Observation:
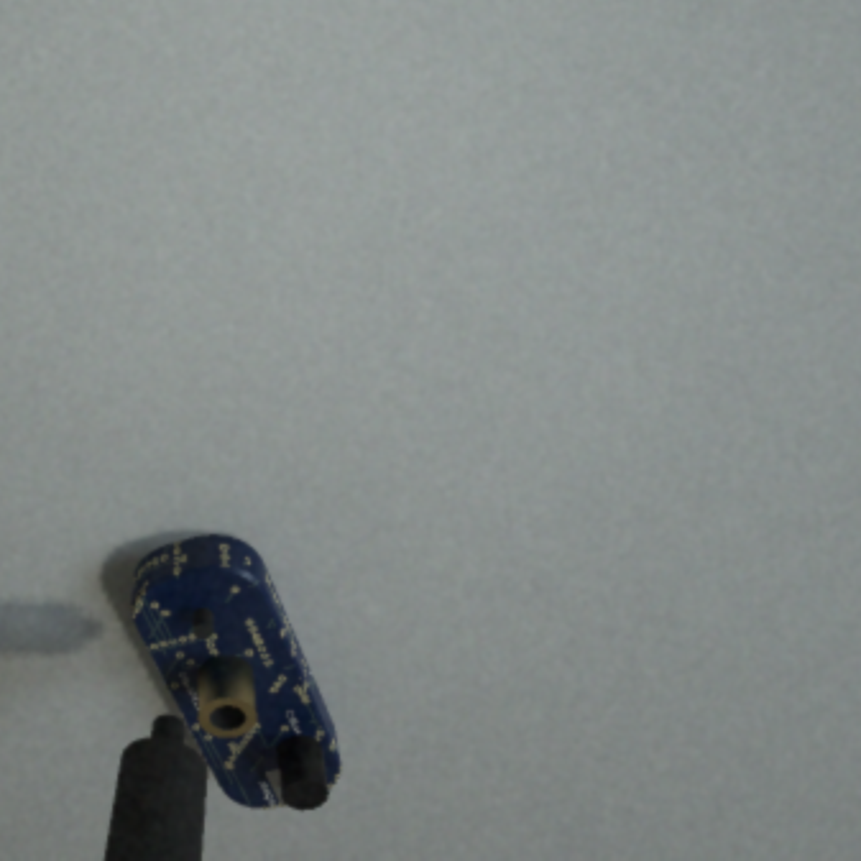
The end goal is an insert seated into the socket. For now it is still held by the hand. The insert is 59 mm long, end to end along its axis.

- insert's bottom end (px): (168, 725)
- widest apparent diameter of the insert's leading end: 33 px
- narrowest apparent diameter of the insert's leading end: 22 px
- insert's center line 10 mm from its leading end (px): (159, 804)
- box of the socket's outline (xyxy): [210, 706, 245, 729]
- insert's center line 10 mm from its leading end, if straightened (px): (167, 804)
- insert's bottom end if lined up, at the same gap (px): (228, 728)
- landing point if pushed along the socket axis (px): (169, 714)
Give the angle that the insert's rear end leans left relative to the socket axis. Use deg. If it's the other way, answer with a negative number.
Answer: 7
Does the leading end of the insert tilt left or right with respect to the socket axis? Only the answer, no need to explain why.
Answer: right
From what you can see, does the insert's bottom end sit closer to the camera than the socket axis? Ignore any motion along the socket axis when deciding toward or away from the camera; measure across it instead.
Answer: yes
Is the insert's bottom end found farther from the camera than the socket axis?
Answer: no
